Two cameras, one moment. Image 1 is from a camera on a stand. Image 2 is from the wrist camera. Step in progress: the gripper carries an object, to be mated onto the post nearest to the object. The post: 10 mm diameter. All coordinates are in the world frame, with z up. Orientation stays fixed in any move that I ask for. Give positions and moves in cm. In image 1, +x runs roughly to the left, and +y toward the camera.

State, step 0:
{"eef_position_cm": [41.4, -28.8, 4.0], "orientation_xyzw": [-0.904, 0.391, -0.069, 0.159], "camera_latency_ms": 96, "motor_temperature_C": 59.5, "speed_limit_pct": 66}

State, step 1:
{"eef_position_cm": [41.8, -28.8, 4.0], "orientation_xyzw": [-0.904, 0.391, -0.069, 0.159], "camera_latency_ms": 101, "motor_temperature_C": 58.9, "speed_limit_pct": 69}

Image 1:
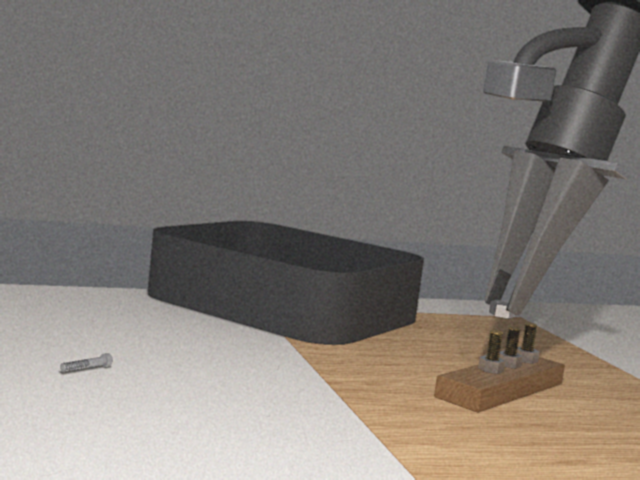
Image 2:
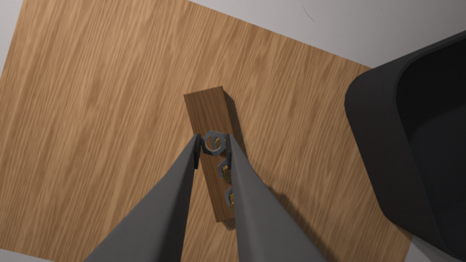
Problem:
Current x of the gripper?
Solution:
41.8
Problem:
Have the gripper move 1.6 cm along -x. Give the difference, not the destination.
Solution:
[-1.6, 0.0, 0.0]
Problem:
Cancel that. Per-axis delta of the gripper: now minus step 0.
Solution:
[0.4, 0.0, 0.0]
